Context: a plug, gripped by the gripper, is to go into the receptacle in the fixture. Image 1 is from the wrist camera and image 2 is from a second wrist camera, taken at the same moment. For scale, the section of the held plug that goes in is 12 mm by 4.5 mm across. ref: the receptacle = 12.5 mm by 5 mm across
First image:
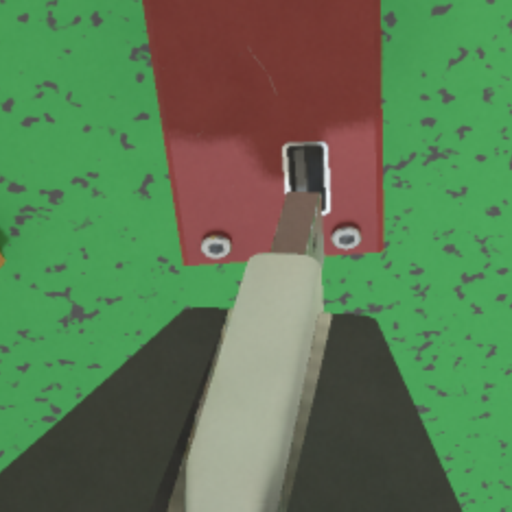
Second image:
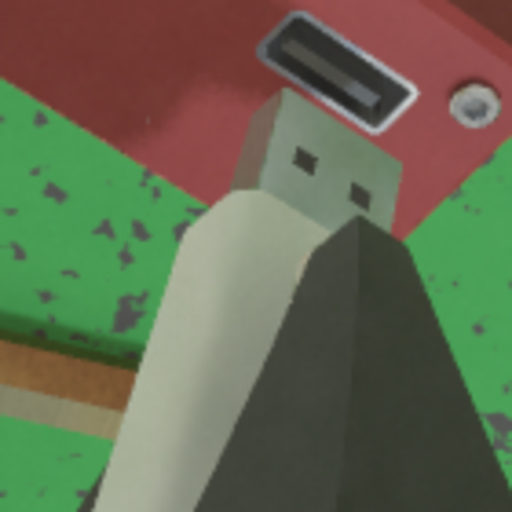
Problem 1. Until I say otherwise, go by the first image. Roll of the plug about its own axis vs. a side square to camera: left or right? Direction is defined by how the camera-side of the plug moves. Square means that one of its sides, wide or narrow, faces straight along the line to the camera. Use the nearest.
left
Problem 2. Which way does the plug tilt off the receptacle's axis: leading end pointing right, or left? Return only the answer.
right
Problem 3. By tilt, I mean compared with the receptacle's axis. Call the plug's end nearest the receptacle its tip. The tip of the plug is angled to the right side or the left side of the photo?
It is angled to the right side.
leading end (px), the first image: (306, 224)
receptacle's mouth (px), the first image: (307, 179)
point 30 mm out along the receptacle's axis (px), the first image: (300, 365)
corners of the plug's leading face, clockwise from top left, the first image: (286, 189), (321, 191), (324, 257), (291, 256)
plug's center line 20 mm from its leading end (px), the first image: (274, 355)
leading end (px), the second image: (328, 138)
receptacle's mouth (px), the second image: (337, 72)
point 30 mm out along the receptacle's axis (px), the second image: (302, 349)
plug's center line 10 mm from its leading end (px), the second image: (303, 239)
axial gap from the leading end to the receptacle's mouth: 8.8 mm
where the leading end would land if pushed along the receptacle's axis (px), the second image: (337, 70)
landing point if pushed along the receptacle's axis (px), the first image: (307, 178)
